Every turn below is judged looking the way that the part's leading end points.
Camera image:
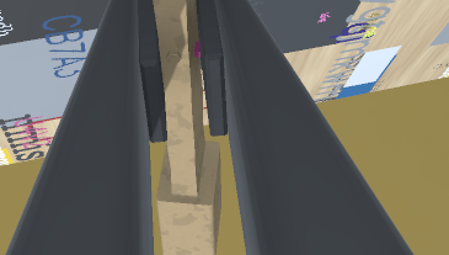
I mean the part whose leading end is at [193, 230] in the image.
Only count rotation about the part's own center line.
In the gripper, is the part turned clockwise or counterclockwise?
Clockwise
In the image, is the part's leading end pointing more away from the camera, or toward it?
Away
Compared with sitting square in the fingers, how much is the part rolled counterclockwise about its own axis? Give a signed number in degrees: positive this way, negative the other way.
-12
